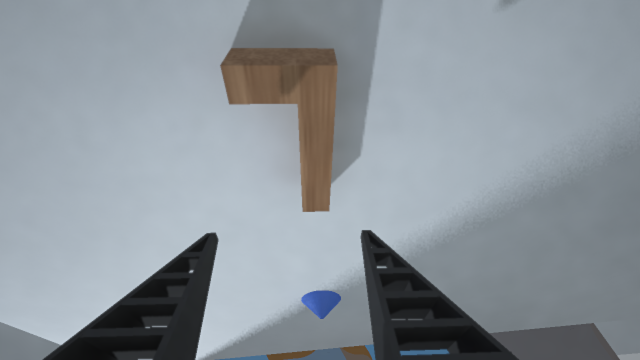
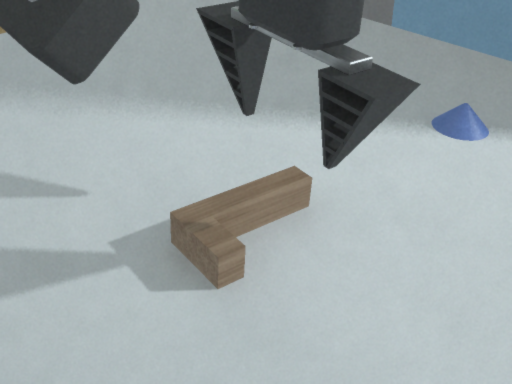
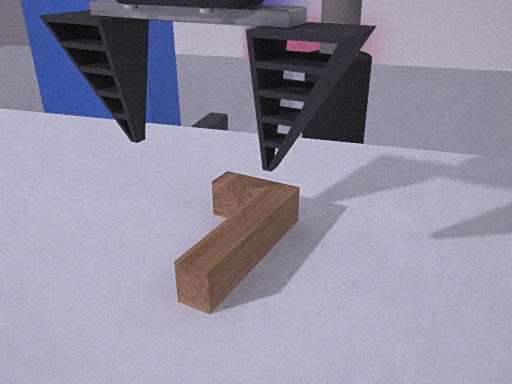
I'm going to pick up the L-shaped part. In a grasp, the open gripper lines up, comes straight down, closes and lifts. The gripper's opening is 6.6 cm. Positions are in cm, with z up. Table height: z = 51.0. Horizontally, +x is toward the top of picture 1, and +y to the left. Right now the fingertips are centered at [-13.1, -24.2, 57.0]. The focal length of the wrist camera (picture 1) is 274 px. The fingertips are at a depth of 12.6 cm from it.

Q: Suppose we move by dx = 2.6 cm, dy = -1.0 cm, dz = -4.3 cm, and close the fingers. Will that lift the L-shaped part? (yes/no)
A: yes

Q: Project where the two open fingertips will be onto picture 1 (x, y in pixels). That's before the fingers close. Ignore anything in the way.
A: [245, 134] and [374, 133]

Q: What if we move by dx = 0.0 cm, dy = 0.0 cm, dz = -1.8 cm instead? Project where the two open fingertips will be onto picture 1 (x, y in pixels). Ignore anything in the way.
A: [225, 207] and [356, 205]
